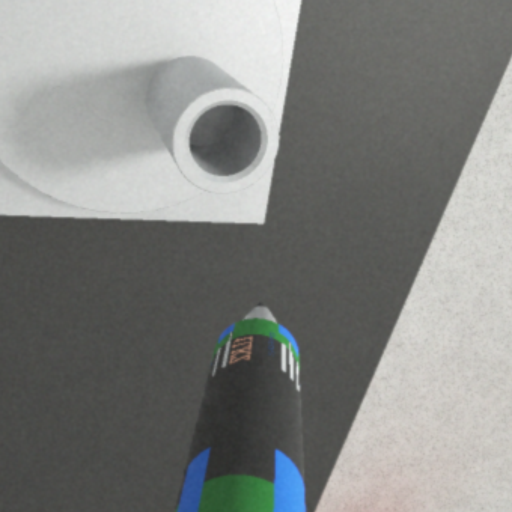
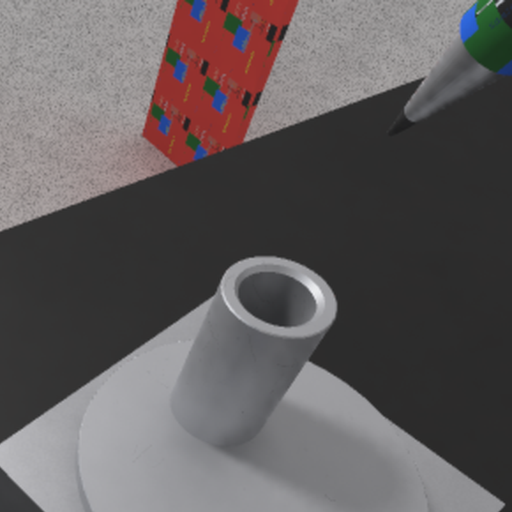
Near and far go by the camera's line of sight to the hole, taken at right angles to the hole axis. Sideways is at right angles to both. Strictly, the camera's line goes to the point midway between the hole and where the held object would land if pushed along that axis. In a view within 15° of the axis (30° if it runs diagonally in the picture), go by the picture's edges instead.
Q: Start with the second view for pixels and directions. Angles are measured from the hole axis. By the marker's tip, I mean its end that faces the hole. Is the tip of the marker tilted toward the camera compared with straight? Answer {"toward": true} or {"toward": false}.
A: {"toward": false}

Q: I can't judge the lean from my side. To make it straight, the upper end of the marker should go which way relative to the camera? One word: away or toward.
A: away

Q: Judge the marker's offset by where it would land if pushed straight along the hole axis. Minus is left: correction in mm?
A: -4.3 mm

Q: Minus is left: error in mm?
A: 4.3 mm

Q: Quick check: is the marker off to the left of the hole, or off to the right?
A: It's off to the right.

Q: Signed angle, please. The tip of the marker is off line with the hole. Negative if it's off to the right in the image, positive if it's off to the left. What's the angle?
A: 17°

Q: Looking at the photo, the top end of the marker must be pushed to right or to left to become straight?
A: left

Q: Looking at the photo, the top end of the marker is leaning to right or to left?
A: right

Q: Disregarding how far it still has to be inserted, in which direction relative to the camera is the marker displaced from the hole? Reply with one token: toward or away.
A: away

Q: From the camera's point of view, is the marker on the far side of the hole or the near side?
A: The far side

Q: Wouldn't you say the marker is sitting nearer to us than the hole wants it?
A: No
